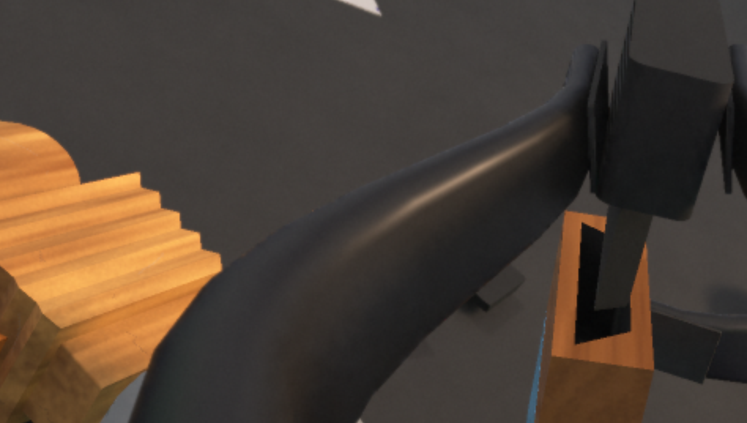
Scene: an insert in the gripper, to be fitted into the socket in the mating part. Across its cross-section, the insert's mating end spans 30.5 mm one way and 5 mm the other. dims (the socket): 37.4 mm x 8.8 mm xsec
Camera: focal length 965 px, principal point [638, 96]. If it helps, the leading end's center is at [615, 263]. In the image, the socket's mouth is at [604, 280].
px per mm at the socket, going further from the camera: 3.2
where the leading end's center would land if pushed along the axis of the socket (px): [608, 296]
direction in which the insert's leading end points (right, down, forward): [-0.24, 0.91, 0.35]
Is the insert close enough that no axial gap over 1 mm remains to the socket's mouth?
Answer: no
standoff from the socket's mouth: 6 mm
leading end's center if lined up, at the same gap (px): [610, 248]
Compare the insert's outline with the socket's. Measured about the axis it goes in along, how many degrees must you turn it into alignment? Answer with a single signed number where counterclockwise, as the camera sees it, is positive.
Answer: +3 degrees
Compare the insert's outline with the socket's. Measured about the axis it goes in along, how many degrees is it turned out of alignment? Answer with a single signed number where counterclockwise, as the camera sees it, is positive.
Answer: -3 degrees
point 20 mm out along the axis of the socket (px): [626, 175]
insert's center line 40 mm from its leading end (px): [677, 33]
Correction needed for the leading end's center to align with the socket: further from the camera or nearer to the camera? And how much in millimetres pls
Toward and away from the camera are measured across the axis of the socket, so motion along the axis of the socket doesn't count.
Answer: further, 4 mm
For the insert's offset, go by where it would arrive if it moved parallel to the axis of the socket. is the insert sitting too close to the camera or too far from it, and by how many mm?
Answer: too close to the camera, 4 mm
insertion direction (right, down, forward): [-0.19, 0.91, 0.36]
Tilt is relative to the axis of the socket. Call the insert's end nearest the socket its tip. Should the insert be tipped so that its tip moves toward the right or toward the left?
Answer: Its tip should move toward the right.
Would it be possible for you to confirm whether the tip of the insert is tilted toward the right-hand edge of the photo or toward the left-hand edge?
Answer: It is tilted toward the left-hand edge.
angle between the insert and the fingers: 92°
